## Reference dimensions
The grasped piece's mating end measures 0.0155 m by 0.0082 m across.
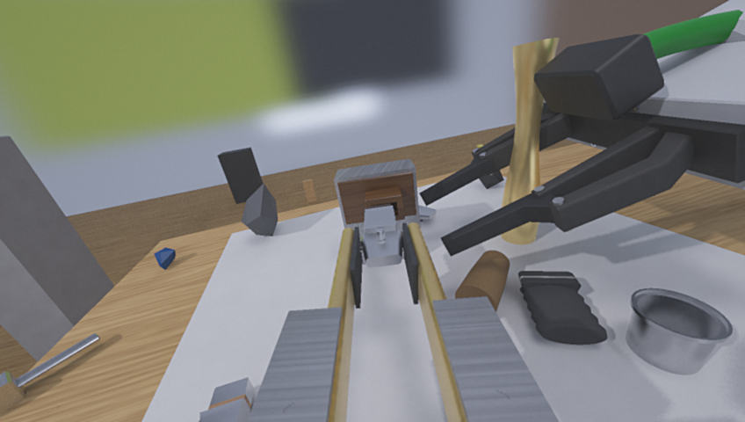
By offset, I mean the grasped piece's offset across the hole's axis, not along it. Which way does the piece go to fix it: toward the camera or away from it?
Away from the camera, 2.0 mm.
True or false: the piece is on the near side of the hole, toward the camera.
True
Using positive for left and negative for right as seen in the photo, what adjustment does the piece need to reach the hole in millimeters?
-3.6 mm
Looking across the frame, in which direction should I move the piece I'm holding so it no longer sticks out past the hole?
To the right.
